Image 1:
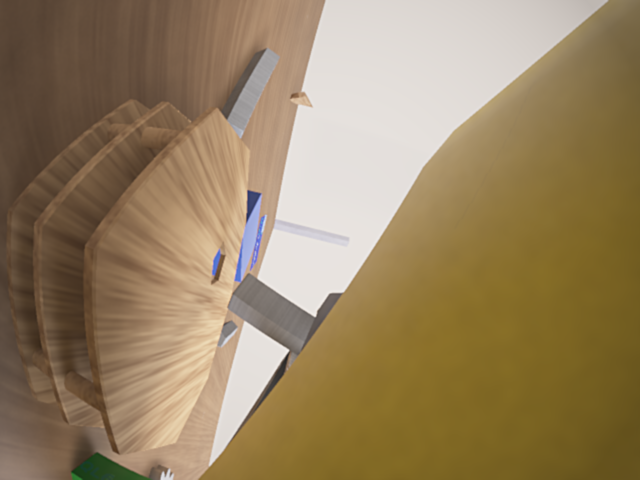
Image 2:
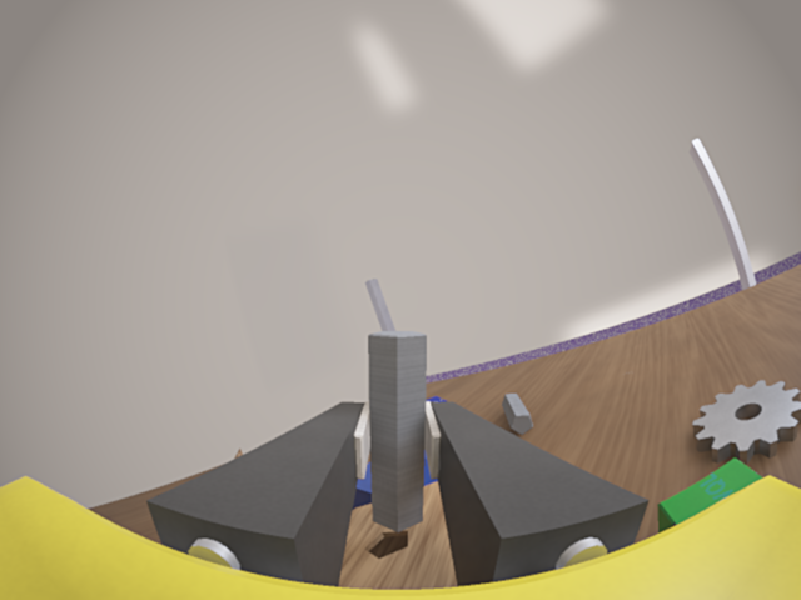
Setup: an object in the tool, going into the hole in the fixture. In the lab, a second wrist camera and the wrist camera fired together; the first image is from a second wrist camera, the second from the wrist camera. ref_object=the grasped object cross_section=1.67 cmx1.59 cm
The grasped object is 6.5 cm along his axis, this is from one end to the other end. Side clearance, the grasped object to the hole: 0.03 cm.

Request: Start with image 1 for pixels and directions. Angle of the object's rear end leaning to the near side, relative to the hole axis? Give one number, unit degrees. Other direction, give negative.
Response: 1
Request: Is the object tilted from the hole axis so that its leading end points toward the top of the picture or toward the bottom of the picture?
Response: Up
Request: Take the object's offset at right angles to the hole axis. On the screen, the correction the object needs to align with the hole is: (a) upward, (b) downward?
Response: (a) upward
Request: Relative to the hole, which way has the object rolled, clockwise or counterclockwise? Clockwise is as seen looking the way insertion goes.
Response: Counterclockwise
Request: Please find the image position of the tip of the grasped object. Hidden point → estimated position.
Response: [239, 289]
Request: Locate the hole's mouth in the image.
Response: [218, 264]
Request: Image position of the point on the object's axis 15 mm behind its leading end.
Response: [271, 311]
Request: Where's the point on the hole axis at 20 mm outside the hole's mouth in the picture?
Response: [268, 277]
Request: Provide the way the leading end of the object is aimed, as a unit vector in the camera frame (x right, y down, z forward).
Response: [-0.83, -0.56, 0.00]
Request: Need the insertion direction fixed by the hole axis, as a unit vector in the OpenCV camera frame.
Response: [-0.97, -0.24, -0.10]
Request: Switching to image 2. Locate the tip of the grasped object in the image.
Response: [397, 518]
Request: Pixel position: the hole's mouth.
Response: [388, 543]
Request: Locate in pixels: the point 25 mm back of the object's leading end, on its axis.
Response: [397, 457]
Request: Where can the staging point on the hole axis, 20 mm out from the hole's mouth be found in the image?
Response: [367, 500]
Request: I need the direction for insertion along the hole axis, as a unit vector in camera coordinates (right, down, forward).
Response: [0.34, 0.93, -0.11]
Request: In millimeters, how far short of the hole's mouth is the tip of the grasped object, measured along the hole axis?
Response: 9.9 mm
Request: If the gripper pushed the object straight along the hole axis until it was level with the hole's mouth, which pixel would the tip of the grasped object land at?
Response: [407, 539]
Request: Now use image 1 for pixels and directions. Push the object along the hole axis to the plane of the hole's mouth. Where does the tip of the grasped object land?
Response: [214, 282]
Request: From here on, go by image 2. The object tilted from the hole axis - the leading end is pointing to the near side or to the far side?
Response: Far side
